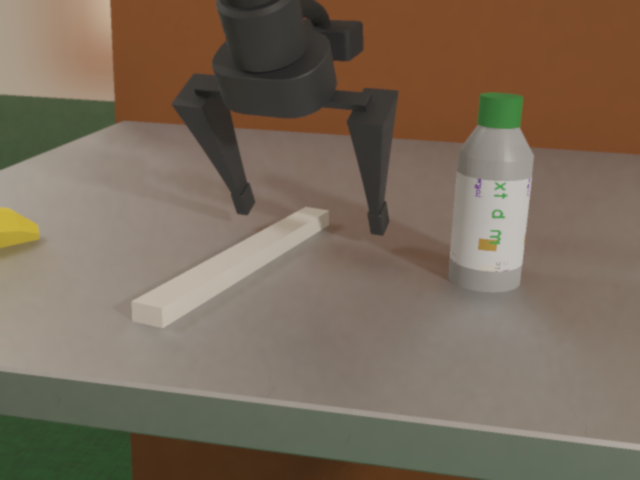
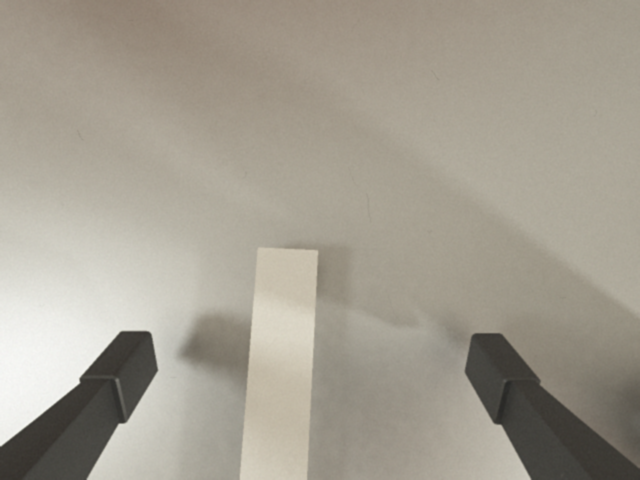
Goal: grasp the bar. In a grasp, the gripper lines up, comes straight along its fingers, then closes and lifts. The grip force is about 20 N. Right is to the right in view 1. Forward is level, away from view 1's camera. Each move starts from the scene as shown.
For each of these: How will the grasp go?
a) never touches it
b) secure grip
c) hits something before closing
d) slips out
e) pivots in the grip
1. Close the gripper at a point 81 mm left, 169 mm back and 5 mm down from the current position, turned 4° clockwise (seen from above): b
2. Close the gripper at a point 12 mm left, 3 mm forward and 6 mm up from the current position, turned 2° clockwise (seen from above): a
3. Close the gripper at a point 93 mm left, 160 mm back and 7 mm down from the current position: b
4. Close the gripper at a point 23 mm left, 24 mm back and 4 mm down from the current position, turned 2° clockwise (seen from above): b
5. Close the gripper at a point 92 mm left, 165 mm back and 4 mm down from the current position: b
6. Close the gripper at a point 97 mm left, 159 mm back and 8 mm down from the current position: b
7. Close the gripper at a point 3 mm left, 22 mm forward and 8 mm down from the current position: b
